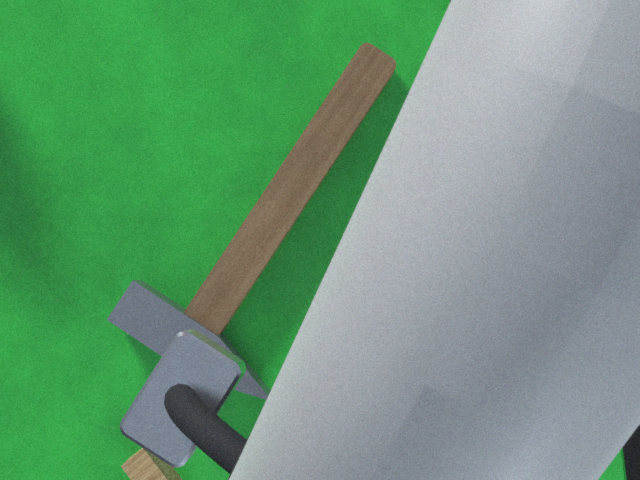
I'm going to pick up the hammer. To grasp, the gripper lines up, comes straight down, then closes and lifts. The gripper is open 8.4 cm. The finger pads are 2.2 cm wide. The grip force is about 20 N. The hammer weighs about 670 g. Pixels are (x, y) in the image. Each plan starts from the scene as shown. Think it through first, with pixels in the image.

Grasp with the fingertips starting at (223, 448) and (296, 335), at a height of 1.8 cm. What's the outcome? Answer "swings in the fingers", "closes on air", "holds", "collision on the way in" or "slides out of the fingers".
Way in: clear.
The fingers overlap it by 1.1 cm from their tips.
Width at the pads: 1.2 cm
Once gripped, the pads press on it about 15° from head-on.
Weight: about 670 g
Center of mass: (196, 322), 5.8 cm horizontally from the middle of where it's gripped
That's more twist than the pads can resist.
Answer: swings in the fingers

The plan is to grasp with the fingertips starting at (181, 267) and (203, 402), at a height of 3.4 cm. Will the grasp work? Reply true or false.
Way in: clear.
Between the pads: nothing. They close 0.5 cm short of it.
Answer: false
